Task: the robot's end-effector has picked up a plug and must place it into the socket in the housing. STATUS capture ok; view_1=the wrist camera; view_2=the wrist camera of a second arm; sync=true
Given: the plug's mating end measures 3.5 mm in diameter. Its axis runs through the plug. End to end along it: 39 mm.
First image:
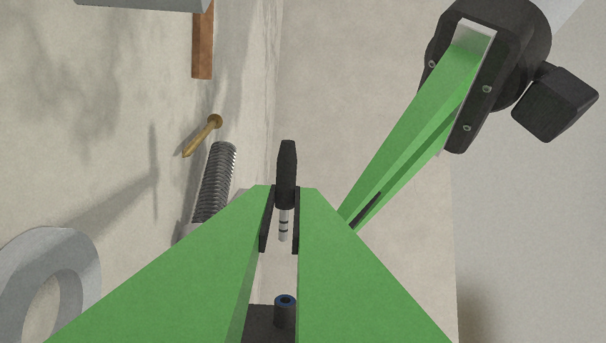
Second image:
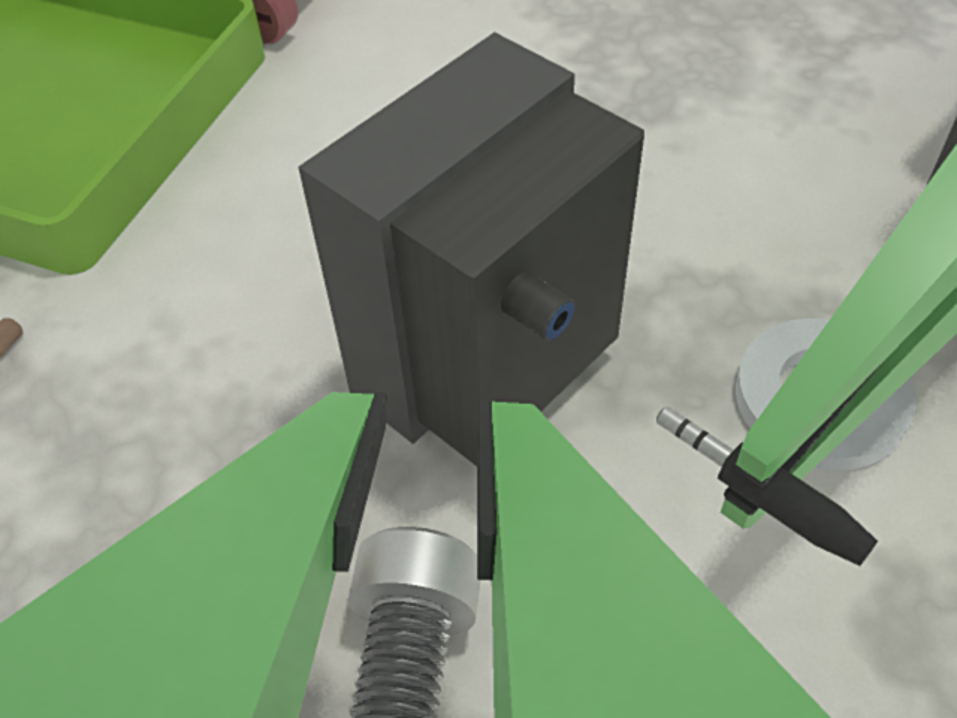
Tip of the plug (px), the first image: [282, 240]
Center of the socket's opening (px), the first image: [285, 300]
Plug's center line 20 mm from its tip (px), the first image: [285, 191]
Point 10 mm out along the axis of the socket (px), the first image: [286, 277]
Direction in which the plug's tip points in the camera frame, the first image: [-0.07, 0.96, 0.28]
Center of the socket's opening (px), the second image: [560, 320]
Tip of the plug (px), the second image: [660, 413]
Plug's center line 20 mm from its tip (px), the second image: [762, 481]
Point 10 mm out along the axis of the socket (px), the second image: [604, 350]
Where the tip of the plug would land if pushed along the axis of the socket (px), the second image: [549, 338]
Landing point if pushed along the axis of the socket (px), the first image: [279, 295]
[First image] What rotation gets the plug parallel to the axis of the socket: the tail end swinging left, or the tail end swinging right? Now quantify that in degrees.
0°
